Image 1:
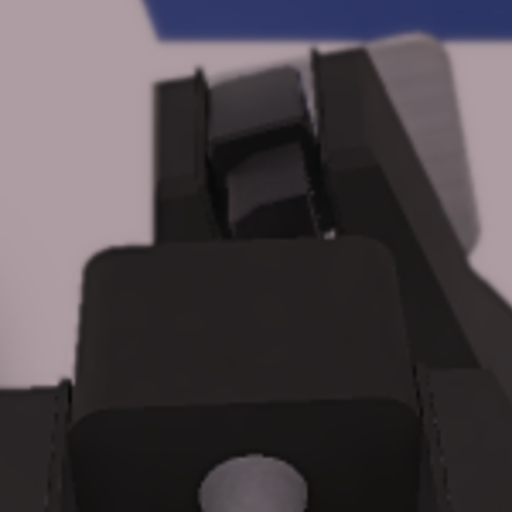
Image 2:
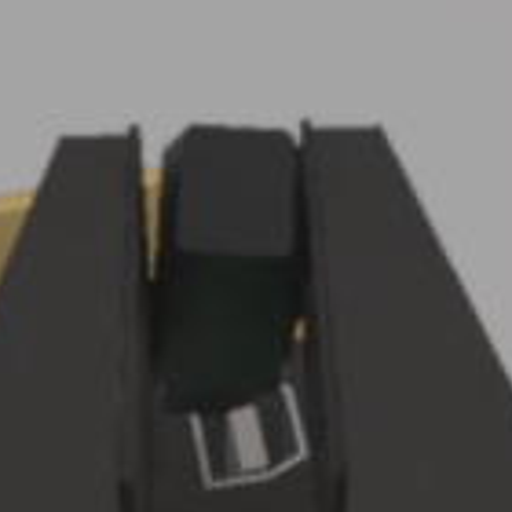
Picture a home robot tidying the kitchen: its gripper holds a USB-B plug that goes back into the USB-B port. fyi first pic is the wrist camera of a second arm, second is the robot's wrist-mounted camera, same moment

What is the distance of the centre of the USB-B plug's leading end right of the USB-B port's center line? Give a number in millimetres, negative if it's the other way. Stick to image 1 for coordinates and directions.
3.2

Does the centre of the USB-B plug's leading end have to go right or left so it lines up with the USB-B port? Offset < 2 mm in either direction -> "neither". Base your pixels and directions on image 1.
left

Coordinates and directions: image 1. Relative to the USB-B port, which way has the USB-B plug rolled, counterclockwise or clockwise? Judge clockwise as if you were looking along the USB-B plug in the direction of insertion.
clockwise

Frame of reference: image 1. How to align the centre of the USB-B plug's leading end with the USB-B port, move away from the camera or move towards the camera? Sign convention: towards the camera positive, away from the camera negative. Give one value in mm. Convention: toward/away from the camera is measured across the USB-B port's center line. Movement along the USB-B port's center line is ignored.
-0.4

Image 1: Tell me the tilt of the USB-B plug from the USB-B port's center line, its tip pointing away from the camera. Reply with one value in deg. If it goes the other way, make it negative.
-11.2

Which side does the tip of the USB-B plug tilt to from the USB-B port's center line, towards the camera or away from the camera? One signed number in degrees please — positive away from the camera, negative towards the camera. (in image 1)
-11.2
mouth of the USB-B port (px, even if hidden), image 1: (245, 318)
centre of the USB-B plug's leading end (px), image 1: (278, 241)
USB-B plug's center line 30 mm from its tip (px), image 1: (264, 122)
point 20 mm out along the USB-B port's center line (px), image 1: (239, 184)
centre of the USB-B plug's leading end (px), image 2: (210, 369)
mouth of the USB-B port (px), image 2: (247, 429)
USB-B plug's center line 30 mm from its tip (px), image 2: (233, 210)
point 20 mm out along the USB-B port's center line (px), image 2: (253, 300)
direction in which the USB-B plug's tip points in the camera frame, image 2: [-0.05, 0.45, 0.89]
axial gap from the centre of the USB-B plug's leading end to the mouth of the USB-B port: 10.0 mm
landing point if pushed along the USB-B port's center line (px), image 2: (209, 430)
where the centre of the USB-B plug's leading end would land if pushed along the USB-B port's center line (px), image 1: (283, 312)
